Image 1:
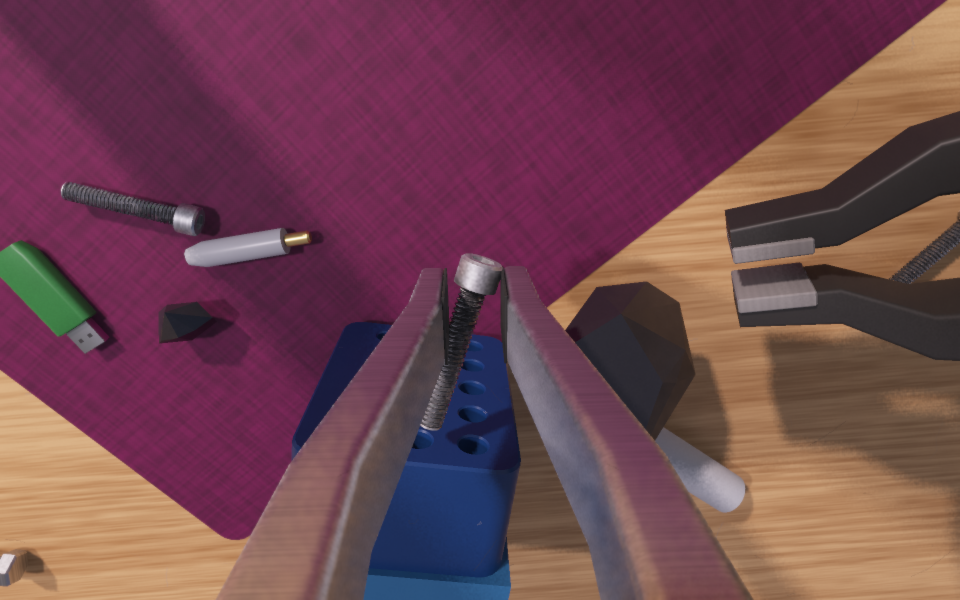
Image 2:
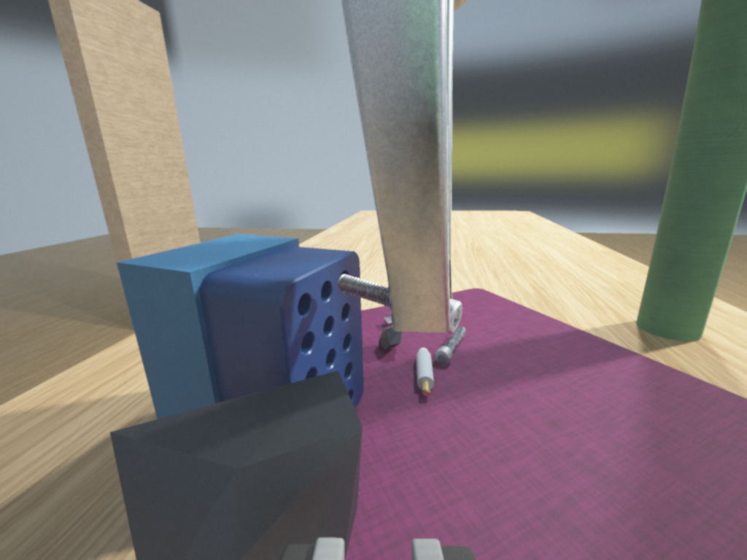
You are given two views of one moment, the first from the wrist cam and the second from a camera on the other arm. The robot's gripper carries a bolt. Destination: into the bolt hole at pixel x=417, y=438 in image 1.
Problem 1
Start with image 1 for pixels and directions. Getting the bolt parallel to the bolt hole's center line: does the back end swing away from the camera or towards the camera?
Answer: Towards
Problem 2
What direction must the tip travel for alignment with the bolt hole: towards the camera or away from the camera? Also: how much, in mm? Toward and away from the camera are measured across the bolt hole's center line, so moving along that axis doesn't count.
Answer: Away, 6 mm
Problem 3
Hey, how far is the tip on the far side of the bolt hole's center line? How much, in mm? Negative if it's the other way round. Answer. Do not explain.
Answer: -6
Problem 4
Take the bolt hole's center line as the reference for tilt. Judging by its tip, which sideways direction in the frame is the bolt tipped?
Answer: Left
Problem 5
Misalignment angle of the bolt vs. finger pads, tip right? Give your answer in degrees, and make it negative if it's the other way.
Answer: -19
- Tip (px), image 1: (429, 424)
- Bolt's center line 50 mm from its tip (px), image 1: (480, 270)
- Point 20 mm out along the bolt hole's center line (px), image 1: (423, 383)
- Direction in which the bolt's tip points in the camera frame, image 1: [-0.31, 0.92, 0.26]
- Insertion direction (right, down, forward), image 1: [-0.14, 0.92, 0.36]
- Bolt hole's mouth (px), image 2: (326, 291)
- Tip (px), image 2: (342, 282)
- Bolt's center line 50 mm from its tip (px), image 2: (449, 315)
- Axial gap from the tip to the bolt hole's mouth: 10 mm
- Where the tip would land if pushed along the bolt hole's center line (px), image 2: (322, 280)
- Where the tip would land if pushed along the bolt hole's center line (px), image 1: (425, 452)
